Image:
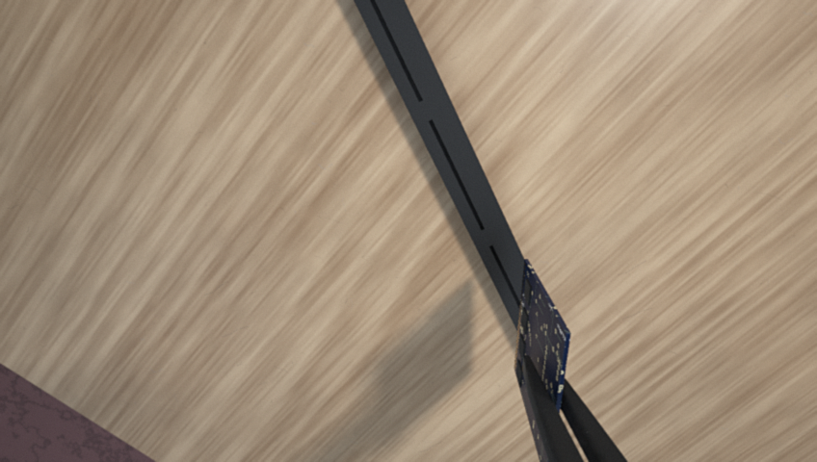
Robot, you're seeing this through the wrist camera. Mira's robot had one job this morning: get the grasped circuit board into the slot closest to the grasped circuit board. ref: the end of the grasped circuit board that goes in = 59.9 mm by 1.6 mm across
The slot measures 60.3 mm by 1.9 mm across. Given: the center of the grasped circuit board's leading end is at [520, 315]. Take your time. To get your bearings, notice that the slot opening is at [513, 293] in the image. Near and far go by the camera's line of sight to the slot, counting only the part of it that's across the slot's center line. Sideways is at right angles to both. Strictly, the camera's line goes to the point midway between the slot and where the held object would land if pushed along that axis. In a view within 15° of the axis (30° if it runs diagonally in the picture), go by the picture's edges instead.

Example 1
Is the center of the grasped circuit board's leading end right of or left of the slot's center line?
Left

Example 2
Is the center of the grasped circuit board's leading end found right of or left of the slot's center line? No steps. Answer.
Left

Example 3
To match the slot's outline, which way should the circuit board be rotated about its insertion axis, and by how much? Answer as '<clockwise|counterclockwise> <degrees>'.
counterclockwise 27.4

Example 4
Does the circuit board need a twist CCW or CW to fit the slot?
It needs a 27.4° twist CCW.

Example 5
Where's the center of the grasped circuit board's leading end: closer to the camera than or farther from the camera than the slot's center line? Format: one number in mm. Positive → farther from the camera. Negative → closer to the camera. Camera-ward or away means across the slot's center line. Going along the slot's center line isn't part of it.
2.1

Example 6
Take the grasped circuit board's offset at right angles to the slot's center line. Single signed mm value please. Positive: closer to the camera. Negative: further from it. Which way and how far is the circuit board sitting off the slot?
-2.1

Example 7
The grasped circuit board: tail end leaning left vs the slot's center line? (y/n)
Yes
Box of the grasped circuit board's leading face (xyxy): [514, 260, 527, 366]
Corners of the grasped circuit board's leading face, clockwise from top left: [524, 260], [527, 260], [517, 366], [514, 366]
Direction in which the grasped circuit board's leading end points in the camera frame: [0.09, -0.30, 0.95]
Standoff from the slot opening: 18.6 mm
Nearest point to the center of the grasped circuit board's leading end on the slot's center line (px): [523, 309]
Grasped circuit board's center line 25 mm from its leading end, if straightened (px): [536, 344]
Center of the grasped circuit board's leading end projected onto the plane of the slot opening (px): [510, 299]
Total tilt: 5.1°
